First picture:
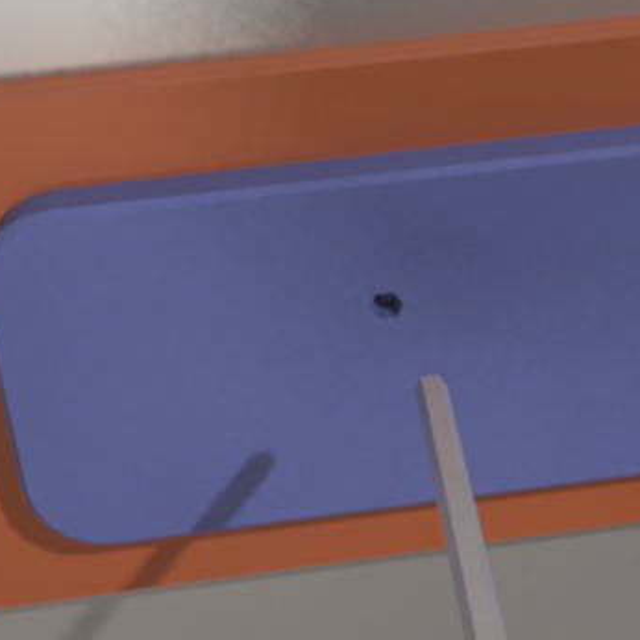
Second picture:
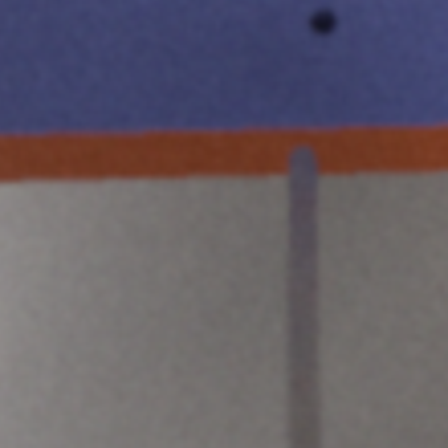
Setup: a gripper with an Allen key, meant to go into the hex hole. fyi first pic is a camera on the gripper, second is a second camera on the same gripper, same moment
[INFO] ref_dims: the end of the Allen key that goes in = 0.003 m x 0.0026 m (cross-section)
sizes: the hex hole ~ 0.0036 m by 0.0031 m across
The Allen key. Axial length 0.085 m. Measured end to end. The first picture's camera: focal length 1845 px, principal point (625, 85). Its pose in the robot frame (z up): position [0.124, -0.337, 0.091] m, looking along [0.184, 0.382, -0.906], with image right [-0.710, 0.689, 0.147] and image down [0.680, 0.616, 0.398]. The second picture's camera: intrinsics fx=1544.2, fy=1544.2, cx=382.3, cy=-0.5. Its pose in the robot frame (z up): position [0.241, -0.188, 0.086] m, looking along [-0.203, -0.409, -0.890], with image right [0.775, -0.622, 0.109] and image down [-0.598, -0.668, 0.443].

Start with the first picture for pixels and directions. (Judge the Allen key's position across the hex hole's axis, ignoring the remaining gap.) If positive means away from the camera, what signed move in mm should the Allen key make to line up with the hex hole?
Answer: +4.6 mm
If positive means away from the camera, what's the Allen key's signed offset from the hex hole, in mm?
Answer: -4.6 mm
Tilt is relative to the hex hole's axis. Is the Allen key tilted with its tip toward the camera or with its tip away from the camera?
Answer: It's tilted 4.4° with its tip away from the camera.
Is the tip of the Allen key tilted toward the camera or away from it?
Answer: away
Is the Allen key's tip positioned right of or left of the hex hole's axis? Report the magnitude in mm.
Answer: right, 3.9 mm
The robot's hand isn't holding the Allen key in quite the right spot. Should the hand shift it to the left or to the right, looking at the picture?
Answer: It should shift it to the left.
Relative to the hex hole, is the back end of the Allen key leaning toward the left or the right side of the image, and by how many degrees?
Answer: Toward the right side, 3.3 degrees
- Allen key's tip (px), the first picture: (430, 387)
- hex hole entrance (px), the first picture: (385, 307)
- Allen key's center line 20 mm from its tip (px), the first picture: (455, 498)
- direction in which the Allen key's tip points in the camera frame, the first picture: [-0.20, -0.32, 0.93]
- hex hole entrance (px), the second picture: (324, 22)
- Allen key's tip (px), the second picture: (302, 156)
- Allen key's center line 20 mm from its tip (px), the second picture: (303, 275)
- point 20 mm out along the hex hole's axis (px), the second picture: (337, 103)
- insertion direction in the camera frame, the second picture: [-0.11, -0.44, 0.89]
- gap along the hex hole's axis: 23.7 mm
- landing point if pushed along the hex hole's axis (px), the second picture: (290, 54)
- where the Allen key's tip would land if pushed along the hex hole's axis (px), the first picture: (419, 266)
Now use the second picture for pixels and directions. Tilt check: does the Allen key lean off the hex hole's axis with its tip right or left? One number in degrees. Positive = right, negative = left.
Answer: 4.0
